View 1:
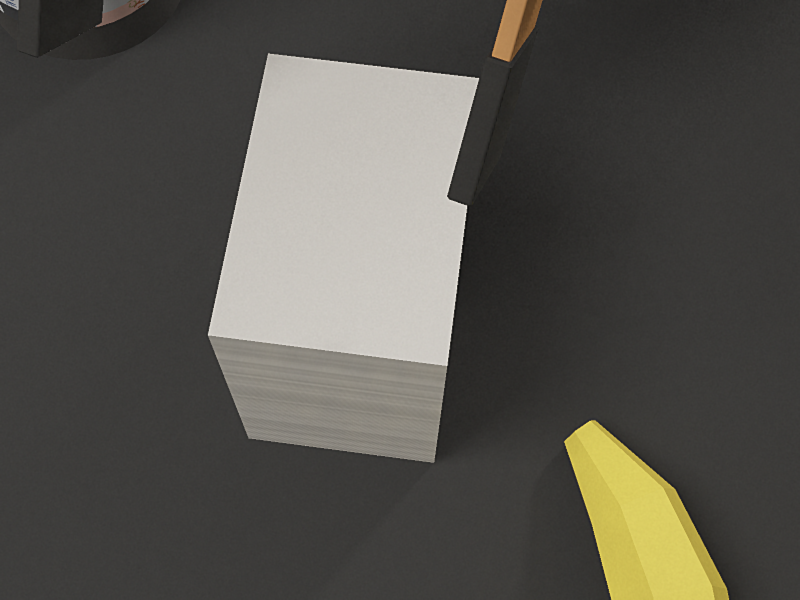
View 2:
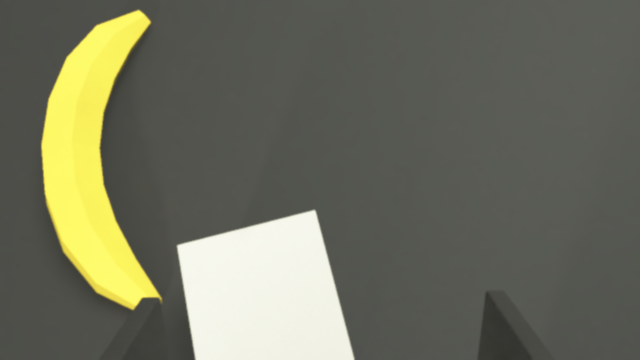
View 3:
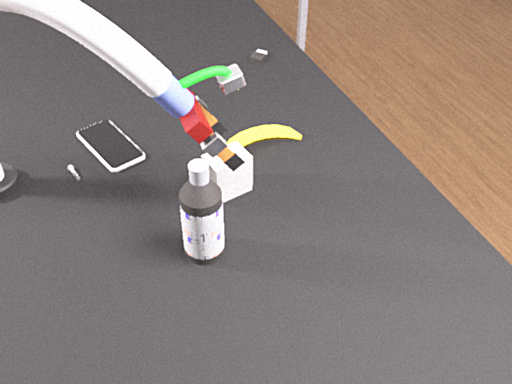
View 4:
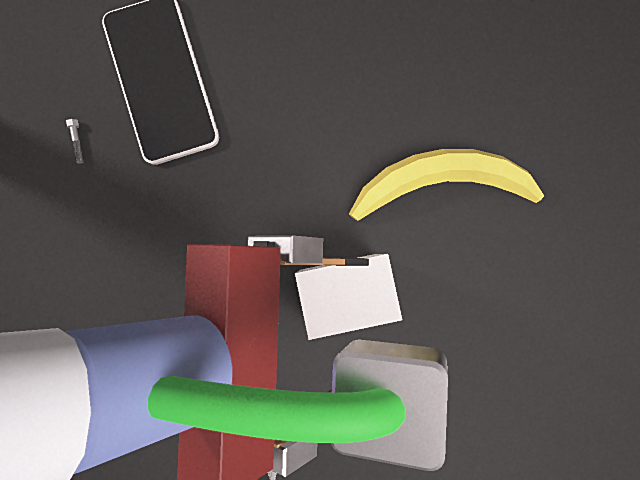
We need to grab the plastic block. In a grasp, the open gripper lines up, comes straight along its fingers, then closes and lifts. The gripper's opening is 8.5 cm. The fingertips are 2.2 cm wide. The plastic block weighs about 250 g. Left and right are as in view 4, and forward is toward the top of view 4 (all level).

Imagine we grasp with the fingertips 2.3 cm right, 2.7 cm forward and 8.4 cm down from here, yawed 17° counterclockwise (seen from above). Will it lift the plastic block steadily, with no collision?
Yes.
